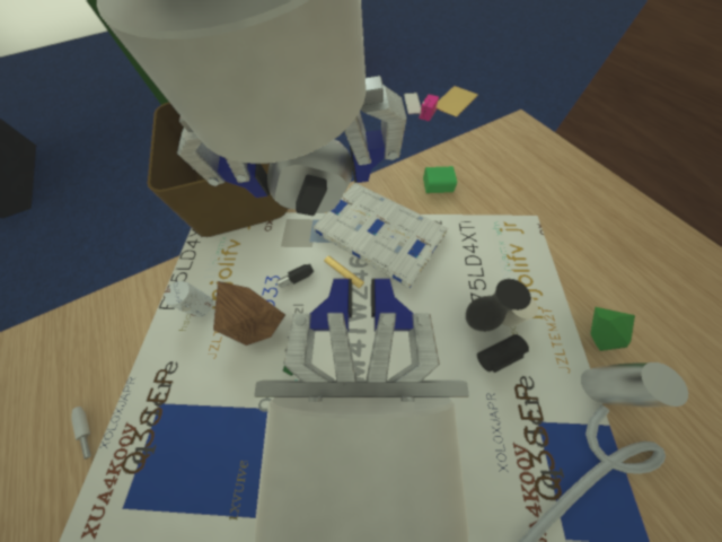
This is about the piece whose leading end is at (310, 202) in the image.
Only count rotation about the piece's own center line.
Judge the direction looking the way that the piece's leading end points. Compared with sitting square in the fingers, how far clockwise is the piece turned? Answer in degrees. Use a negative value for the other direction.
-31
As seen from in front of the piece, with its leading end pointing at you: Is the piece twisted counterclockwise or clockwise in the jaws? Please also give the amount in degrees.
31° clockwise
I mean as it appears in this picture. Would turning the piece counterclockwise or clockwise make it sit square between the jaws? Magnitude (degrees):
31° counterclockwise
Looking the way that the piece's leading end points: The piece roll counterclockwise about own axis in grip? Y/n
yes
